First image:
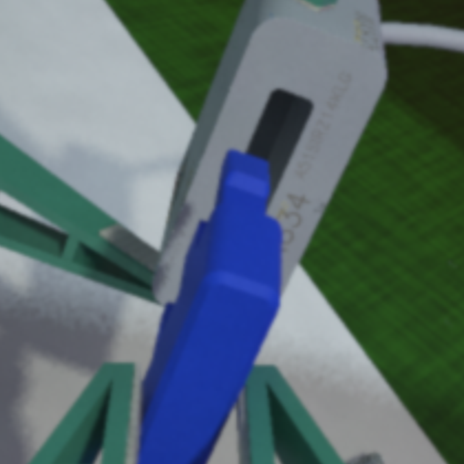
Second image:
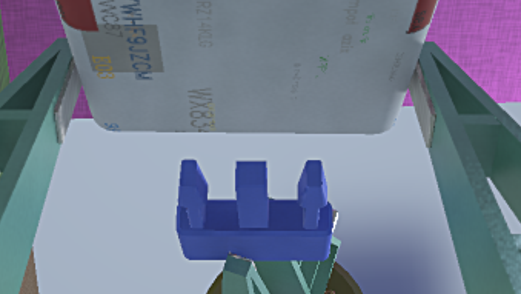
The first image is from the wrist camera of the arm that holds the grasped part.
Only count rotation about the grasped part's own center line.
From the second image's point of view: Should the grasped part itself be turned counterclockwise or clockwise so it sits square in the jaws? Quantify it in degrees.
clockwise, 19 degrees

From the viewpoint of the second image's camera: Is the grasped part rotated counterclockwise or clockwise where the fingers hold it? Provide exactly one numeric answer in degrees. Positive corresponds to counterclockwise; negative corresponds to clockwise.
19

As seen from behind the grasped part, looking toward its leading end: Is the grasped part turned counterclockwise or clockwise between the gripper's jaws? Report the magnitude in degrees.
clockwise, 19 degrees
